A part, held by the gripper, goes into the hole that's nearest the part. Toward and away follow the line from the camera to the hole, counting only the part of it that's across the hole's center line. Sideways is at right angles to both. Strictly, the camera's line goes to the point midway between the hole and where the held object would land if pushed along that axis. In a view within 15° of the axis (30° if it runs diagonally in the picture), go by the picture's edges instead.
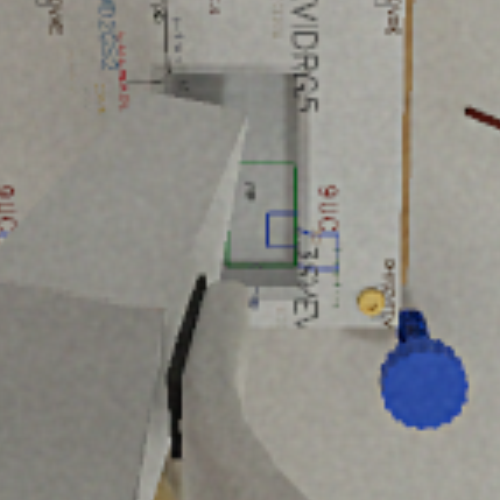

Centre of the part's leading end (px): (181, 194)
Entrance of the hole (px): (232, 186)
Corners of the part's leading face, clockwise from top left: (143, 90), (249, 110), (217, 291), (117, 272)
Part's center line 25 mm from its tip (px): (146, 262)
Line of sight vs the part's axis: 27°
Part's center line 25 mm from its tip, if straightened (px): (150, 253)
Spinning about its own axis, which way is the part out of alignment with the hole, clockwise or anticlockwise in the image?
It's out clockwise.
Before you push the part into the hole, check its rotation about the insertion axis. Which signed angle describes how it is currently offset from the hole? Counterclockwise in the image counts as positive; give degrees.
-11°
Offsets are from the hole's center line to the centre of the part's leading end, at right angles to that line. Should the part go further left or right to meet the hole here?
right
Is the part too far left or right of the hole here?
left
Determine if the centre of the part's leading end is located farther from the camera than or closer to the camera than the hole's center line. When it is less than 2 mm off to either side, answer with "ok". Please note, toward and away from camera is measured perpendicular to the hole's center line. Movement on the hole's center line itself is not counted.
Farther
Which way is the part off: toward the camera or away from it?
Away from the camera, 4.2 mm.
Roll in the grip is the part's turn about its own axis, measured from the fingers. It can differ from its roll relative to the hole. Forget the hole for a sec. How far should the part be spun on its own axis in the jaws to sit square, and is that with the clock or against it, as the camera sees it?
11 degrees against the clock
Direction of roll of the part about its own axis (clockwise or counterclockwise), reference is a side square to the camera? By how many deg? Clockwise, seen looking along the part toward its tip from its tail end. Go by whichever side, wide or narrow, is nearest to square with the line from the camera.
17° counterclockwise
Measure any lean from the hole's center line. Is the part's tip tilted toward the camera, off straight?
Yes.
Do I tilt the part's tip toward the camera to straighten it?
No.
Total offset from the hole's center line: 9.0 mm
